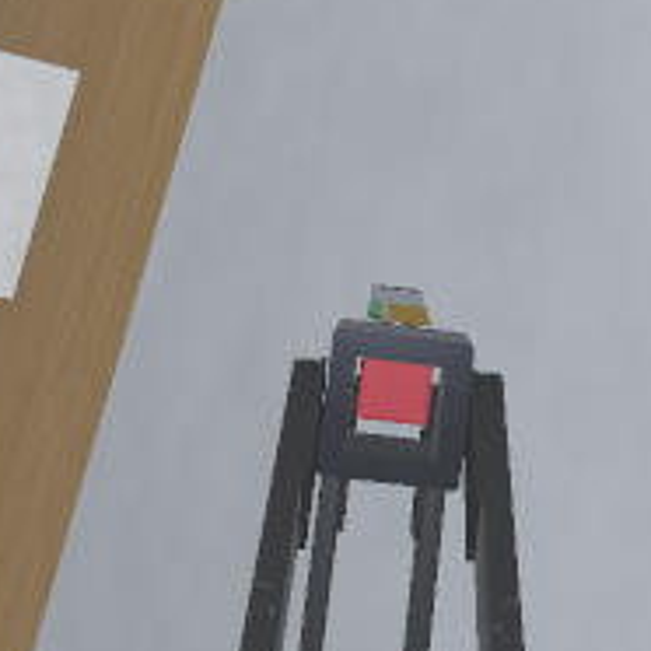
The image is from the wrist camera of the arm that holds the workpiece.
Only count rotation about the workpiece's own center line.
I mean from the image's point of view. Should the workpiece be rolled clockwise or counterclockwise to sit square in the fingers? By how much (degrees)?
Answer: 2.4° counterclockwise
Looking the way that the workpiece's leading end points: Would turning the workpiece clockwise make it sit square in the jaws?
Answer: no
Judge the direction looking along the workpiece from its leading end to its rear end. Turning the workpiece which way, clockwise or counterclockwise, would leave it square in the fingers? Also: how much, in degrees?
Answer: 2.4° clockwise
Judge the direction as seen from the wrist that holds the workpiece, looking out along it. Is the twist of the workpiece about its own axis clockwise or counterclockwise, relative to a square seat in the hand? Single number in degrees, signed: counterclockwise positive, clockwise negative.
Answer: -2.4
